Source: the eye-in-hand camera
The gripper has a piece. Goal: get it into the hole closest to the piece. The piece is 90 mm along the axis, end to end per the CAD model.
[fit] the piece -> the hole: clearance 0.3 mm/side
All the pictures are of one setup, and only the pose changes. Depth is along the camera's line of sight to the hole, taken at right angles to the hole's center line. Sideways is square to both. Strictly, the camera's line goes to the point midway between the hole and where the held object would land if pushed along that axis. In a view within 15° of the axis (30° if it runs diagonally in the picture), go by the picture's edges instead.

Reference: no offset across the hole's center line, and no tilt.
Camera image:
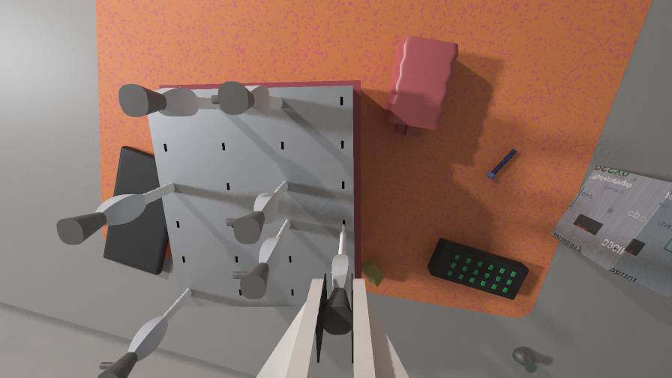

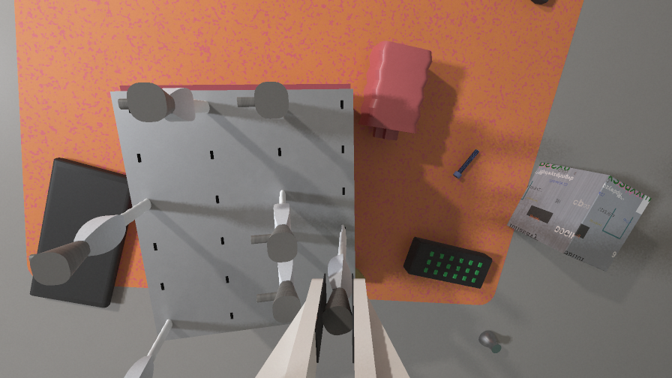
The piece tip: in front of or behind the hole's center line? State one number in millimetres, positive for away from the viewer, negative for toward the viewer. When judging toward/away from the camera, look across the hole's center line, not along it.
-2.2
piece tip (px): (343, 227)
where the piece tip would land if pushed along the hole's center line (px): (343, 227)
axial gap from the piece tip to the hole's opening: 0.4 mm

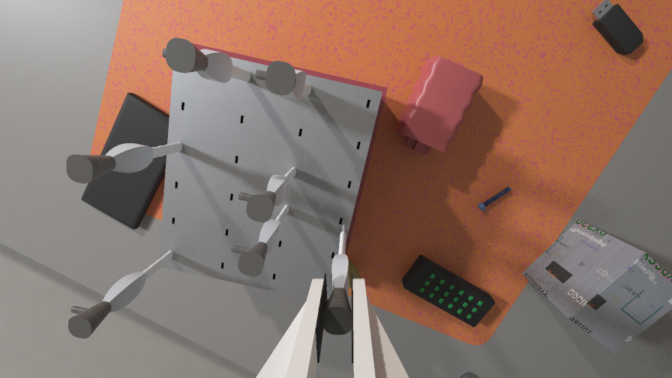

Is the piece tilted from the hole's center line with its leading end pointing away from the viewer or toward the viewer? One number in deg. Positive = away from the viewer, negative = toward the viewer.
0

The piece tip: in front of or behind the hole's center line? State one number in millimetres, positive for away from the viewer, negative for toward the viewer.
0.1

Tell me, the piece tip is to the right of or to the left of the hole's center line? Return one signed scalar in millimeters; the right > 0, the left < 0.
2.1
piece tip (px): (343, 227)
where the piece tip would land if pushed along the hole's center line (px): (344, 221)
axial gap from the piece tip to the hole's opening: 11.0 mm

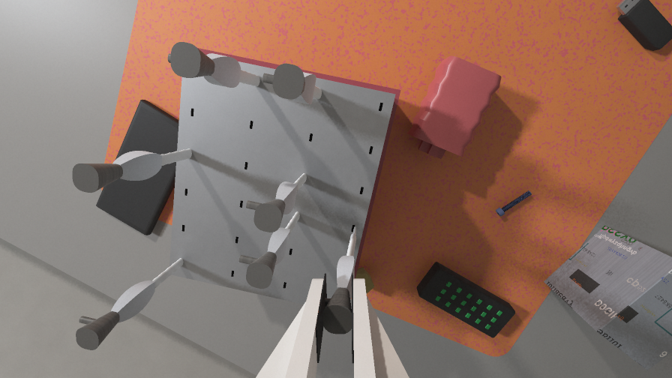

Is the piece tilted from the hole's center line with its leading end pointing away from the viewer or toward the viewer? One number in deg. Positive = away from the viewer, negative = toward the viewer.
1

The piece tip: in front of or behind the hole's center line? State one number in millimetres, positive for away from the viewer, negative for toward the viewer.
-0.4

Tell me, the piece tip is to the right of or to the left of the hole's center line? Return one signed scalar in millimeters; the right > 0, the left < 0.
1.4
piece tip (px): (355, 230)
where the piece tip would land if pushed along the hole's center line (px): (355, 228)
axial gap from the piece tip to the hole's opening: 3.6 mm

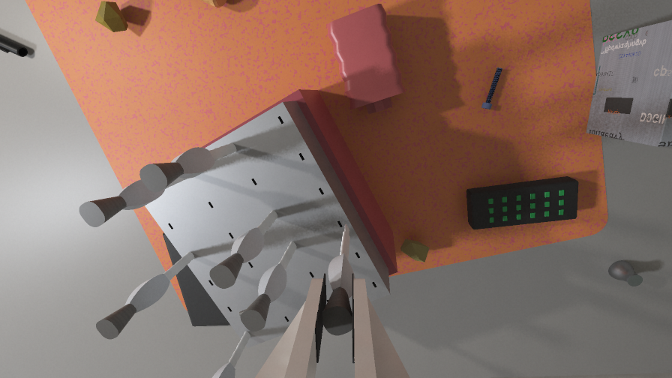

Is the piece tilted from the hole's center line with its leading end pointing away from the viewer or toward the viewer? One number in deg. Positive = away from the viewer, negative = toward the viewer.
3

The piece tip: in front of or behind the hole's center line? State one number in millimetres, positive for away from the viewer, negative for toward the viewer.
-4.1

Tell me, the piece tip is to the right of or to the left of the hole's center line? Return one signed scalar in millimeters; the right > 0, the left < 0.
5.0
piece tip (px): (347, 227)
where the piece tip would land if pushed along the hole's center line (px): (348, 220)
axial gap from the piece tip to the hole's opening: 10.6 mm

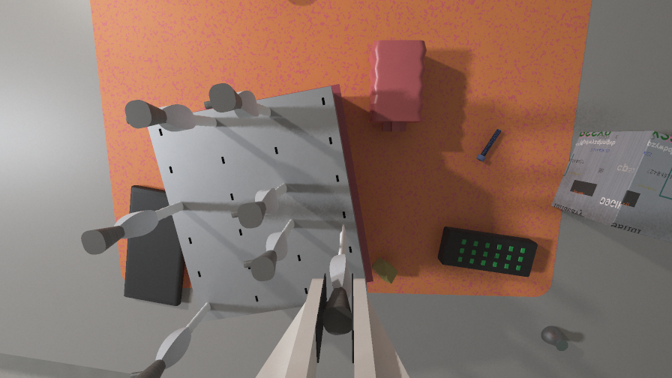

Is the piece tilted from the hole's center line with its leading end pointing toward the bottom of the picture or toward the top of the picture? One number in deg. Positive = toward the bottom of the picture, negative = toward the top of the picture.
-5

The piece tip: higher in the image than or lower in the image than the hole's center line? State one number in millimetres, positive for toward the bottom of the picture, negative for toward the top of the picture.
3.4

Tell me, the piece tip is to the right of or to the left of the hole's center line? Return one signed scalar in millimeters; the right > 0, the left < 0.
0.1
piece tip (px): (343, 227)
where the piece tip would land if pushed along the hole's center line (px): (344, 219)

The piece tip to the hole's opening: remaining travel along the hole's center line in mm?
Can't tell exactly when looking along the axis: probably 0 to 22 mm. A side view would help.

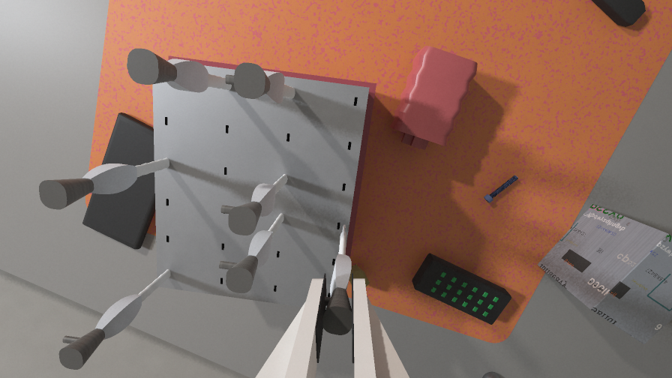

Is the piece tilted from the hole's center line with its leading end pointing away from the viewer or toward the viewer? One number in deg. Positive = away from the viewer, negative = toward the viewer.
0

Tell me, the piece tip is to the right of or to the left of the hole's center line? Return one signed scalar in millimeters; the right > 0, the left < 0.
3.5
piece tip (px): (343, 227)
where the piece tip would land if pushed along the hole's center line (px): (343, 226)
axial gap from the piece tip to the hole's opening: 2.0 mm

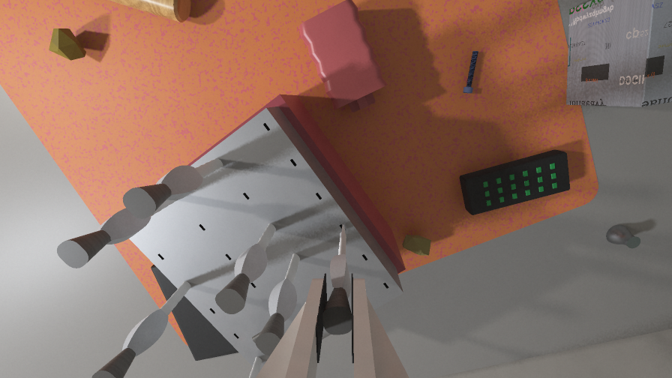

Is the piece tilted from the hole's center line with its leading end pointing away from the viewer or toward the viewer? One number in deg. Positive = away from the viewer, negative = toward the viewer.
2

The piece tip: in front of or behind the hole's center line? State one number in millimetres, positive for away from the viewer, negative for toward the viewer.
-0.8

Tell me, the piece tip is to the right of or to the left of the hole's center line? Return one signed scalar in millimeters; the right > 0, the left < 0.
0.8
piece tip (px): (343, 227)
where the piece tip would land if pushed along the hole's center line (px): (343, 226)
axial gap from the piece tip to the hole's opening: 1.3 mm
